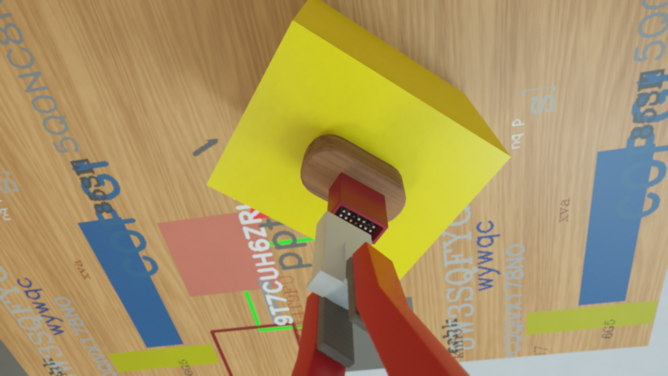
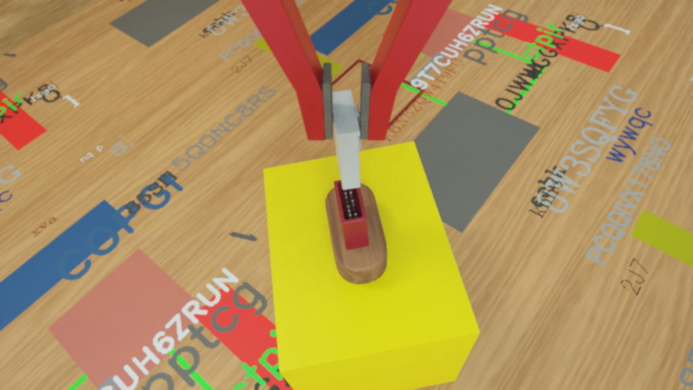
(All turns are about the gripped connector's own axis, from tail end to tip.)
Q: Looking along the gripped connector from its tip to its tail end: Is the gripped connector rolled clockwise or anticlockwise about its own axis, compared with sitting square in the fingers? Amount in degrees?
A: Clockwise, 8.1°

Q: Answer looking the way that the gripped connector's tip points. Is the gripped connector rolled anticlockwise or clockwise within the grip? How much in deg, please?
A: Anticlockwise, 8.1°

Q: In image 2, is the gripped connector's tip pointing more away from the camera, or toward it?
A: Away

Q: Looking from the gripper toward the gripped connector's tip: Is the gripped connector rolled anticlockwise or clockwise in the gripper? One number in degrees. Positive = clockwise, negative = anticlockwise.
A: -8.1

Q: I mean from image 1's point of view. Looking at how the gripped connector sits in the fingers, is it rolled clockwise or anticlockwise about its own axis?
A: Anticlockwise
